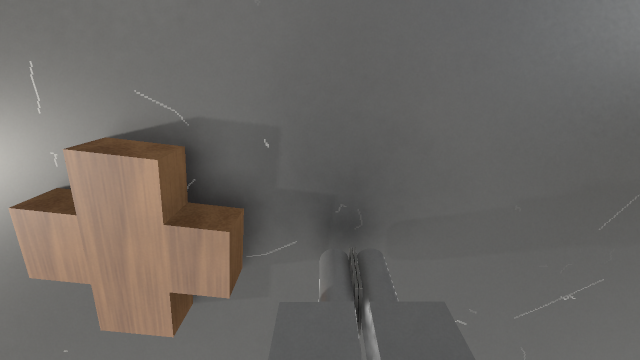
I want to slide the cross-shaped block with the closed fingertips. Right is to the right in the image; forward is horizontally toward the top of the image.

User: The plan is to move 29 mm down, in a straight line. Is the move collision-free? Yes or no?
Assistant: No

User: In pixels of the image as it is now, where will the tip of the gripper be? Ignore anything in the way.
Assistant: (346, 229)

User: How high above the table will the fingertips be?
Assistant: -16 mm

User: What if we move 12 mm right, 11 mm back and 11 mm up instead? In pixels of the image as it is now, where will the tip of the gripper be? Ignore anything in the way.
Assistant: (384, 312)
